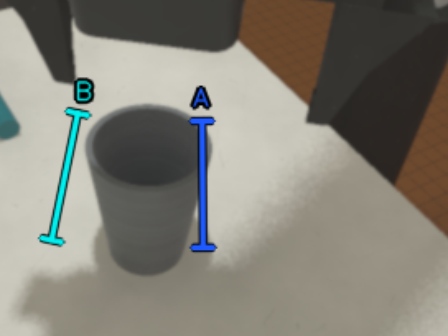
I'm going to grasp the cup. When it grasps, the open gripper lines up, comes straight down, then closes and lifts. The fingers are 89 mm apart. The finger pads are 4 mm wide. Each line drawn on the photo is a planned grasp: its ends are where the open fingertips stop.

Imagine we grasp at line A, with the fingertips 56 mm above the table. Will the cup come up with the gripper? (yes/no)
no
